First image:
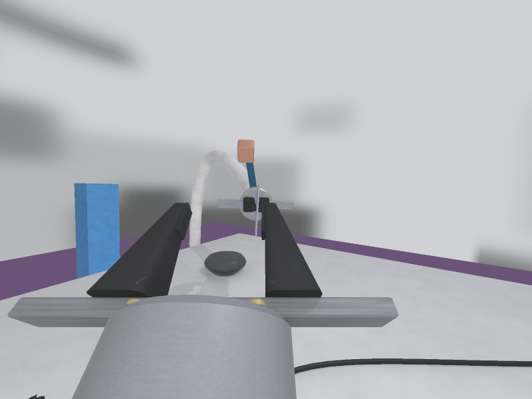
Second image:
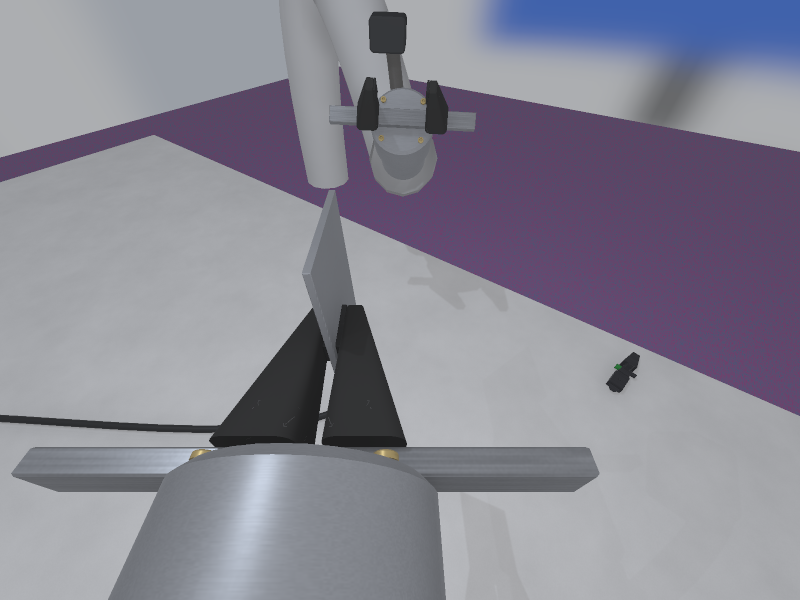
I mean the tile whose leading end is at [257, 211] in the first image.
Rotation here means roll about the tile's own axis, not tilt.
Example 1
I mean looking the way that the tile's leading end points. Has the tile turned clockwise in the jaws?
No
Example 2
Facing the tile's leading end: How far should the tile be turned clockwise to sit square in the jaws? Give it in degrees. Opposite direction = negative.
-2
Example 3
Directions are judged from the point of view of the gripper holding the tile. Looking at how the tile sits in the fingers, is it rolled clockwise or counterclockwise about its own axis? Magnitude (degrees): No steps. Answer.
2 degrees counterclockwise
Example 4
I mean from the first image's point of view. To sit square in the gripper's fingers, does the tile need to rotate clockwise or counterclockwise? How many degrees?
2 degrees counterclockwise
